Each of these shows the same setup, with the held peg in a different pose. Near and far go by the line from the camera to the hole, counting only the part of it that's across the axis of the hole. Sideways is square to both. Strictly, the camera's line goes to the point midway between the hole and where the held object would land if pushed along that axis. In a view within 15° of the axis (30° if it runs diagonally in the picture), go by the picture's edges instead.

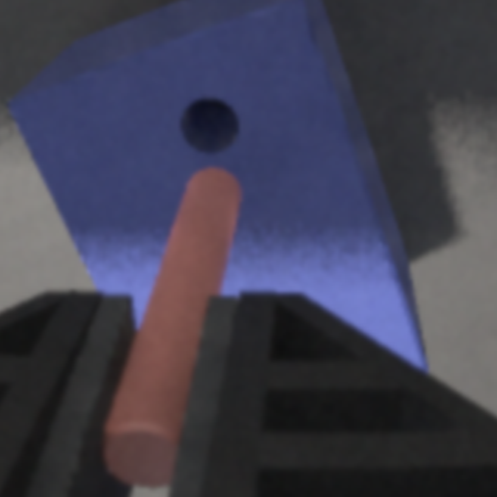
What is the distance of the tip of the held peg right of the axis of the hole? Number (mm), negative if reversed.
2.3
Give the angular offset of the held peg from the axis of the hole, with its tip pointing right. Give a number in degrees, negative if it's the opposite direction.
0
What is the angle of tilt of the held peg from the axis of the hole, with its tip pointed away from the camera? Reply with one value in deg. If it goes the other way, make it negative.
0
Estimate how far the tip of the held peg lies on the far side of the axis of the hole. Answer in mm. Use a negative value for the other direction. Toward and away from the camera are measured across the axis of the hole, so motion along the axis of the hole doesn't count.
4.7
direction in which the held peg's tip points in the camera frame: [0.00, -0.46, 0.89]

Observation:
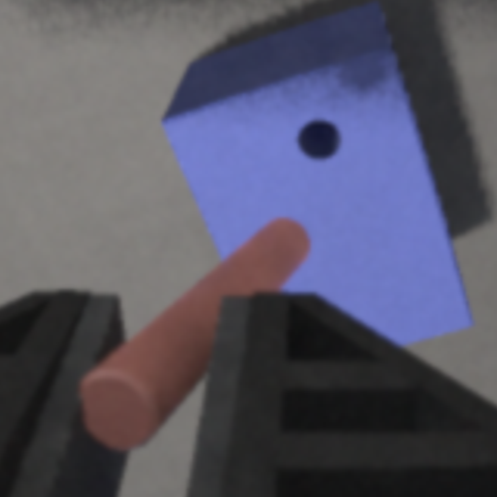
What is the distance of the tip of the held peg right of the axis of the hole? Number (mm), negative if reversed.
-3.2
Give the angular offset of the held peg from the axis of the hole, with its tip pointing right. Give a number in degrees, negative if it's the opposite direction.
13
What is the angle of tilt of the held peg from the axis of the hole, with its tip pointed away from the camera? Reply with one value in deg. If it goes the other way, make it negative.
13
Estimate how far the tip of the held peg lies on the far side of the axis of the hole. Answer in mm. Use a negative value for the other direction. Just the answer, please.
-1.9
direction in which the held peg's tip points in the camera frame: [0.22, -0.26, 0.94]

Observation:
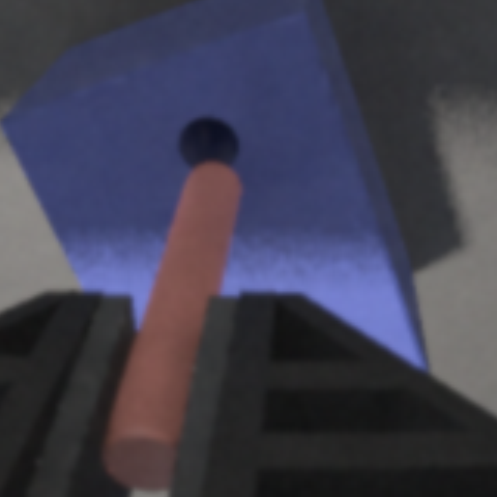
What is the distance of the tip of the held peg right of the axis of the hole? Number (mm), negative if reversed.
1.5
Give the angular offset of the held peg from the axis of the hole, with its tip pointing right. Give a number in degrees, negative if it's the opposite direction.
0
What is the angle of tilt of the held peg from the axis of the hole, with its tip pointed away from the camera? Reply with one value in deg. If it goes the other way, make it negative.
0
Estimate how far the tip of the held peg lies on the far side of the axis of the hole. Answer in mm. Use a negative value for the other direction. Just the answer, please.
3.7
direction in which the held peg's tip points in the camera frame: [0.00, -0.48, 0.87]

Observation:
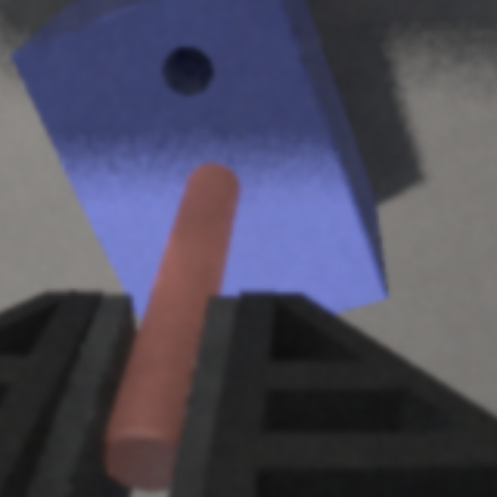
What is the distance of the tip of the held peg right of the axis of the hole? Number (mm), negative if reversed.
6.4
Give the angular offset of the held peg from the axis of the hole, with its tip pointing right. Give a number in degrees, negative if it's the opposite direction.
0
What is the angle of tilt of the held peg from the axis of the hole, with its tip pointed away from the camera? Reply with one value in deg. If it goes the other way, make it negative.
0
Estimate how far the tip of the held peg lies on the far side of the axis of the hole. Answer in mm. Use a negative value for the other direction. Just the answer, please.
4.1
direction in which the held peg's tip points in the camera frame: [0.00, -0.48, 0.87]

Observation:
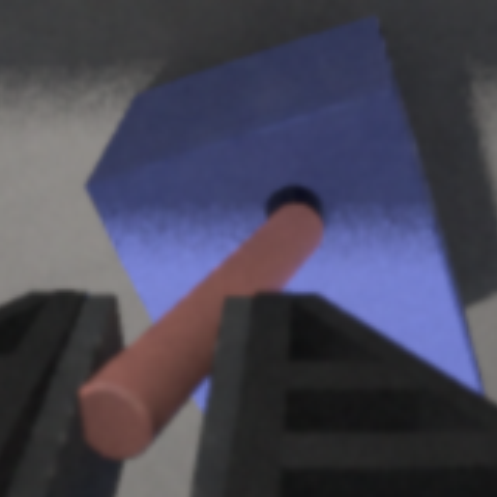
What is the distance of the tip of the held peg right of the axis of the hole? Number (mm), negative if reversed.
0.5
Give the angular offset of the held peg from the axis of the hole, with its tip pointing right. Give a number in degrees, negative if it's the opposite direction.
16
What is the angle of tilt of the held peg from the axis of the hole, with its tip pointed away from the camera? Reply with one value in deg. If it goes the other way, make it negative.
10
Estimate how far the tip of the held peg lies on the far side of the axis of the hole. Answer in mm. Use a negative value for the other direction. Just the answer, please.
1.0
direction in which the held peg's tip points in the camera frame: [0.26, -0.31, 0.91]

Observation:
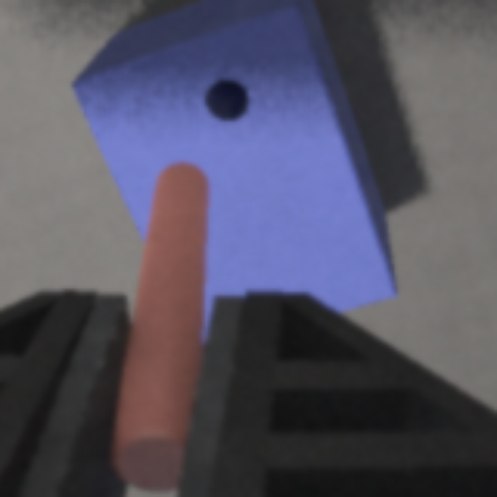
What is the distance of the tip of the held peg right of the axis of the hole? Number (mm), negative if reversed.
-1.7
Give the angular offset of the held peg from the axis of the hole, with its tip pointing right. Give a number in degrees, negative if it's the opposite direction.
-5
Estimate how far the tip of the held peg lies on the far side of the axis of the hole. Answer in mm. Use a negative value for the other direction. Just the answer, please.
-1.5
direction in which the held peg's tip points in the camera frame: [-0.10, -0.49, 0.87]

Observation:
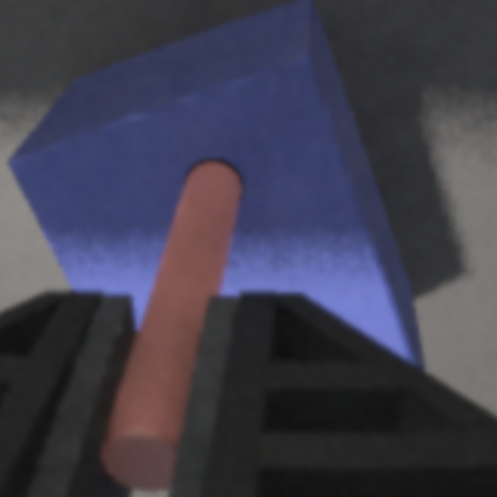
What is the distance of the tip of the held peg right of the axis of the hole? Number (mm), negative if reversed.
0.0
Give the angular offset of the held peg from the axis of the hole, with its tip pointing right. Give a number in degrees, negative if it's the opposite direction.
0
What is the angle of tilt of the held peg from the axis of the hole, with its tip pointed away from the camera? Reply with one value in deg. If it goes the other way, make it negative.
0
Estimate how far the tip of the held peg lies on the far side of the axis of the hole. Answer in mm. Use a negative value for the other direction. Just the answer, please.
0.0
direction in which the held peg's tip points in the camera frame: [0.00, -0.48, 0.87]

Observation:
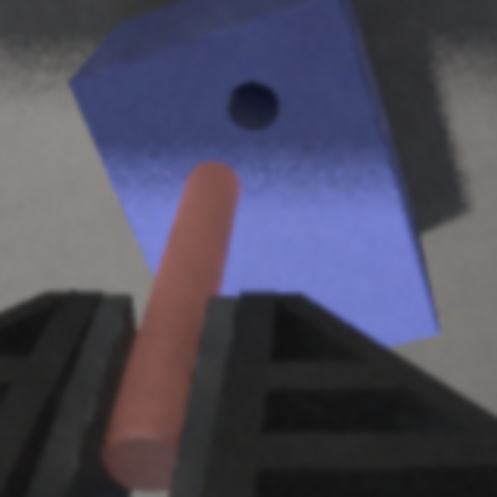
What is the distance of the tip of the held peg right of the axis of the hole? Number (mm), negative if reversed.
-2.0
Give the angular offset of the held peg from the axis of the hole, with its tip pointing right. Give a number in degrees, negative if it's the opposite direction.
0
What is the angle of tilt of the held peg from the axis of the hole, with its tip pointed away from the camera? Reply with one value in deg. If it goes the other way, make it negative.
0
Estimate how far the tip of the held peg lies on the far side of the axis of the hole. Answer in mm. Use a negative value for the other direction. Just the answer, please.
3.3
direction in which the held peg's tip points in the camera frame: [0.00, -0.49, 0.87]
